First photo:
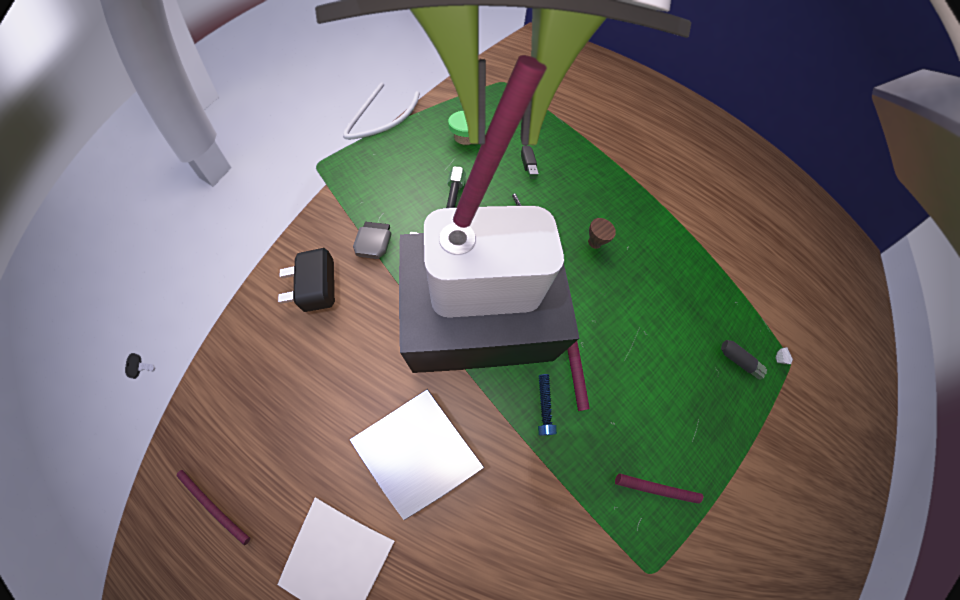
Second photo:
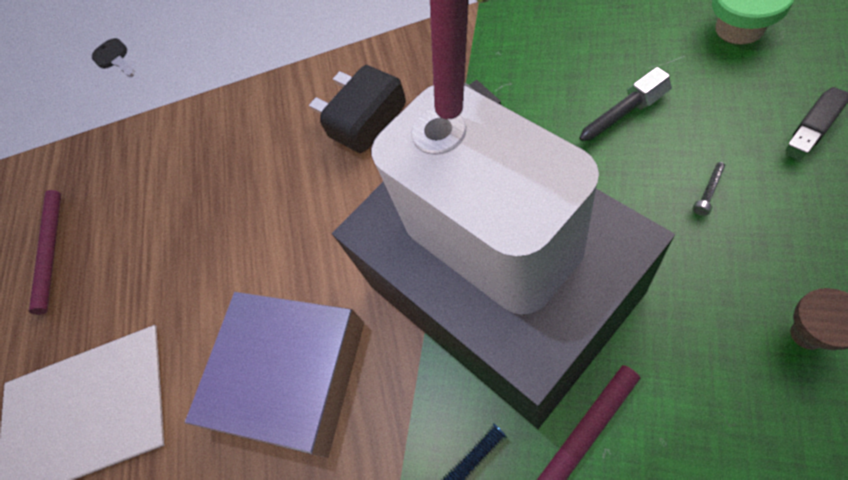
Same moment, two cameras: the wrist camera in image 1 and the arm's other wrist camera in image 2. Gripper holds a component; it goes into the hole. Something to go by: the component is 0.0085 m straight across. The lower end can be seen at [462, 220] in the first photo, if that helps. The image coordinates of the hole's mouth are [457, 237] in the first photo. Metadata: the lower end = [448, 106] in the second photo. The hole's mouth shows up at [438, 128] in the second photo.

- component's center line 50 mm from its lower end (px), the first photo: [498, 137]
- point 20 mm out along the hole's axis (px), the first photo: [458, 210]
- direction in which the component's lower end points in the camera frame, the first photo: [-0.28, 0.38, 0.88]
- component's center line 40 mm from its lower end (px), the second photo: [449, 7]
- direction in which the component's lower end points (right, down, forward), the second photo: [0.06, 0.30, 0.95]
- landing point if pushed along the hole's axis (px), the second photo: [452, 123]
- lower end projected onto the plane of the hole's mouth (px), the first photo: [461, 229]

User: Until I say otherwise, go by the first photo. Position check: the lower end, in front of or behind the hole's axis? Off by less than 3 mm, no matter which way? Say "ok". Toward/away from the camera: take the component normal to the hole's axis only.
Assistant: behind

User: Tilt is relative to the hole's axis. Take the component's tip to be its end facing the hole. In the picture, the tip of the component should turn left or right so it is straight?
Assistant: right

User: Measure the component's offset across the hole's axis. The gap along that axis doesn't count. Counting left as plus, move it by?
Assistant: 2 mm

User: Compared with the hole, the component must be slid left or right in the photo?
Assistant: Left

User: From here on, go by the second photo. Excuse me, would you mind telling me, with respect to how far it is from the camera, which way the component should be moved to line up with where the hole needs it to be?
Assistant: Nearer the camera

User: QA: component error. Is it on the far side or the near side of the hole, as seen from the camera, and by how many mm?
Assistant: Far side, 1 mm

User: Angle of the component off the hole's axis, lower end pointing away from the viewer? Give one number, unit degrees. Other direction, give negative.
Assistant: 11

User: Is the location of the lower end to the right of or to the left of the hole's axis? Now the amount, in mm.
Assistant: right, 5 mm

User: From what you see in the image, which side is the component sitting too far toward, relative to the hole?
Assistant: The right
